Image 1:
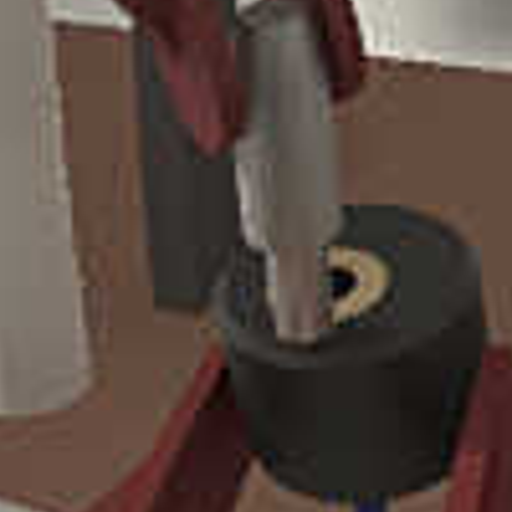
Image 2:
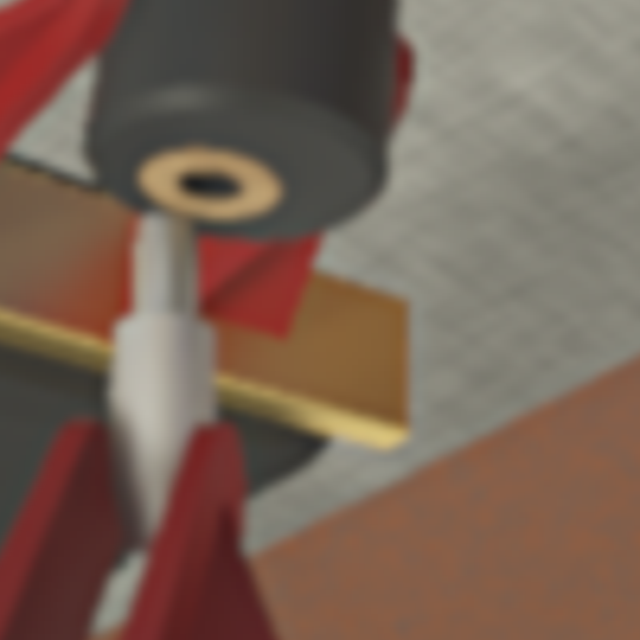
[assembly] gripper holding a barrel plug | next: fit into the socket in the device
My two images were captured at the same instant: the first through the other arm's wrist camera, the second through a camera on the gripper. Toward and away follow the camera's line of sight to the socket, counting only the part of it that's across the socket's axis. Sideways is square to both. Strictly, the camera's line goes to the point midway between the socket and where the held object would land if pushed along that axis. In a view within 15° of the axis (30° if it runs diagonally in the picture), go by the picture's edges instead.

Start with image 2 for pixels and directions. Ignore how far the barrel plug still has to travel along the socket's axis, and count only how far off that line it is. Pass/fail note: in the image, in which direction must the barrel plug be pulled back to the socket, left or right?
Right
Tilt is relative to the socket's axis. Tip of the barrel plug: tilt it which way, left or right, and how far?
4° to the right
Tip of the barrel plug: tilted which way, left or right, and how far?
4° to the left
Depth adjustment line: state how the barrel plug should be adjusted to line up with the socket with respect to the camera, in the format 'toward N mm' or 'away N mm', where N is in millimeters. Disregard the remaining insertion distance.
toward 7 mm
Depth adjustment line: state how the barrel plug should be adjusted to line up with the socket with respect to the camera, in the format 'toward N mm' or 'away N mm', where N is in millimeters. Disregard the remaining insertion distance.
toward 7 mm
